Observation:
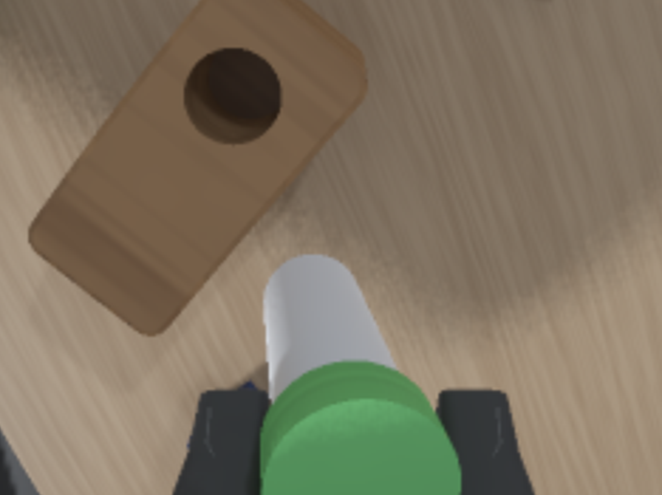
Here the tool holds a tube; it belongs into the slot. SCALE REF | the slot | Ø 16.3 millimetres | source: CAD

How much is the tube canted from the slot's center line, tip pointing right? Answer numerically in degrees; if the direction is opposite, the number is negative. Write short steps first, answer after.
Tip at [311, 299]
50 mm back along its center line: [348, 438]
If it were straight, that would be at [289, 481]
The difference has a component of 59.5 px right
At about 10.36 px/mm, that's 59.5 / 10.36 = 5.7 mm
Its tail end leans asin(5.7 / 50) = 7° that way, so its tip points left
So: -7
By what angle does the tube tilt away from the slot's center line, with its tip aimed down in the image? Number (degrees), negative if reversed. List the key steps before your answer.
Tip at [311, 299]
50 mm back along its center line: [348, 438]
If it were straight, that would be at [289, 481]
The difference has a component of 39.8 px up in the image
At about 8.87 px/mm, that's 39.8 / 8.87 = 4.5 mm
Its tail end leans asin(4.5 / 50) = 5° that way, so its tip points down in the image
So: 5
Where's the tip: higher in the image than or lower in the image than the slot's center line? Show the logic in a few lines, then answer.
Tip at [311, 299], slot at [232, 96]
Gap along the axis ≈ 21.9 mm
Pushed straight in, it lands at [317, 253]
Its miss has a component of 158.7 px down in the image
Scale that way ≈ 5.83 px/mm
Offset = 158.7 / 5.83 = 27.2 mm
So: Lower
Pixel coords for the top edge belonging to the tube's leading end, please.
[310, 257]
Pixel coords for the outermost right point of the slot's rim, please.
[282, 95]
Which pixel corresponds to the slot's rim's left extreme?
[183, 97]
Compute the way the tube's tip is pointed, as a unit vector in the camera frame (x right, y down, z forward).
[-0.11, -0.30, 0.95]
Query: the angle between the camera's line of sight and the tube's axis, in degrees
16°
